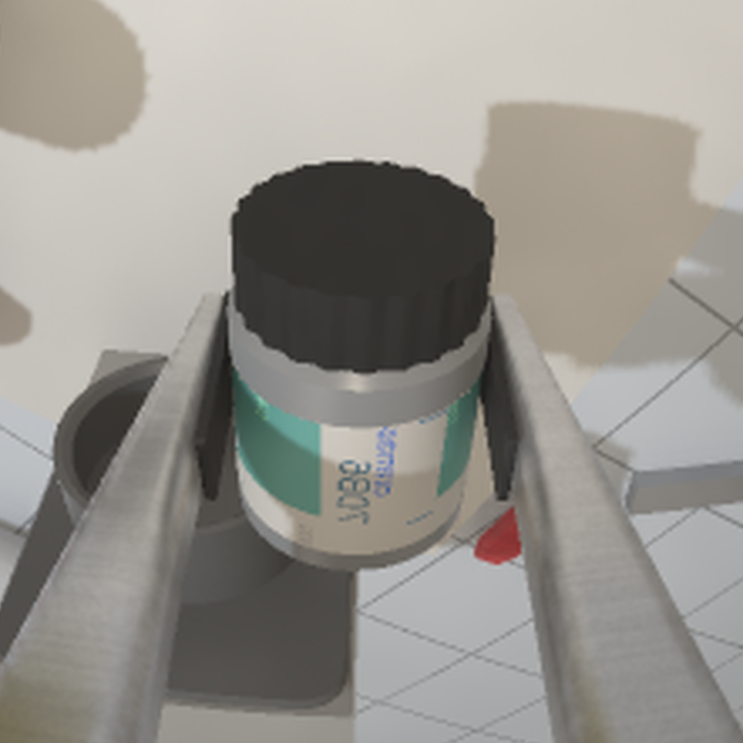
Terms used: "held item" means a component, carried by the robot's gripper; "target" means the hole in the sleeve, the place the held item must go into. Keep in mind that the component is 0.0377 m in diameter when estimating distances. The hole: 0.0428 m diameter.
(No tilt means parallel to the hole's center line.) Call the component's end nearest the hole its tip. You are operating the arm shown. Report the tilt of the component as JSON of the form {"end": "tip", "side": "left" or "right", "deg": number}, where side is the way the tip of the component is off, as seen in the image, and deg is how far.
{"end": "tip", "side": "left", "deg": 2}
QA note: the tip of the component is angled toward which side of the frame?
Left
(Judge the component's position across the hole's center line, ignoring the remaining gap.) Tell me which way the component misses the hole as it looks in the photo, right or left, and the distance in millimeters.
Right, 29.5 millimeters
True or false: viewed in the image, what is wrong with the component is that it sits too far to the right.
True
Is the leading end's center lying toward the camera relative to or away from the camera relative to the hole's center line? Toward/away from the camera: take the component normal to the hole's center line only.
Toward
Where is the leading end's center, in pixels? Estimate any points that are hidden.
(351, 491)
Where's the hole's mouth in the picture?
(180, 437)
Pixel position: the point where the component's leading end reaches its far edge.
(337, 424)
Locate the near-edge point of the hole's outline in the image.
(181, 522)
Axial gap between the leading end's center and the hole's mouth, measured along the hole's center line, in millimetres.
3.1 mm
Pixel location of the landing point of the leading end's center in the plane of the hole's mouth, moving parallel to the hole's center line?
(351, 502)
